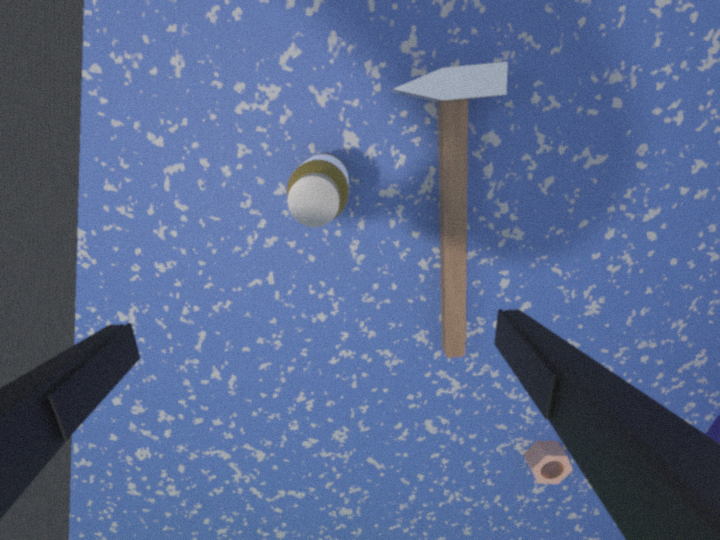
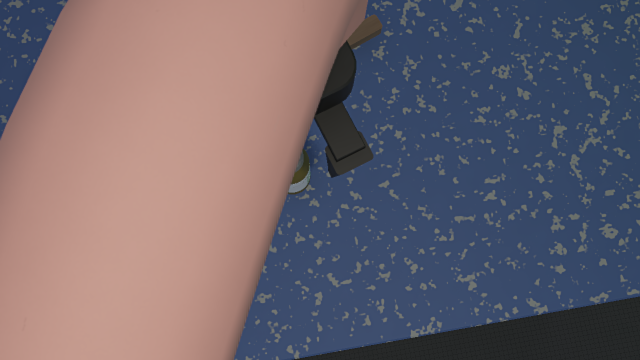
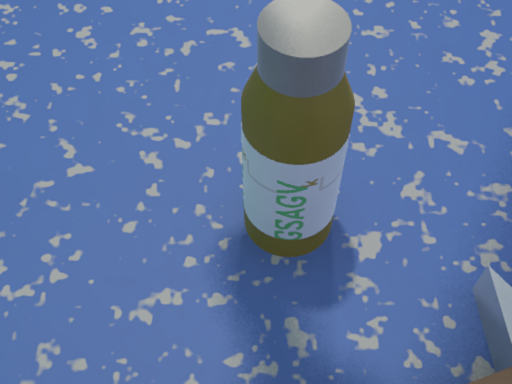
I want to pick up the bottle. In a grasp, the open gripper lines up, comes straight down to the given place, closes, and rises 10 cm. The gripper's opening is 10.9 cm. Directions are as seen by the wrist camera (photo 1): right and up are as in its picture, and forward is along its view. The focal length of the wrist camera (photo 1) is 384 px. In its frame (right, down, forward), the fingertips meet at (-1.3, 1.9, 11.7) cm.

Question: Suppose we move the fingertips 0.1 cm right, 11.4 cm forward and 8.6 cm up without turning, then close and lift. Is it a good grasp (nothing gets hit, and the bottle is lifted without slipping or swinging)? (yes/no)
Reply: no

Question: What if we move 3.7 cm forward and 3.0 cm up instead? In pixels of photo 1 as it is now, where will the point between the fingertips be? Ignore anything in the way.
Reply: (328, 243)

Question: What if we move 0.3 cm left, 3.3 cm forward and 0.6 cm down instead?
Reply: (319, 333)
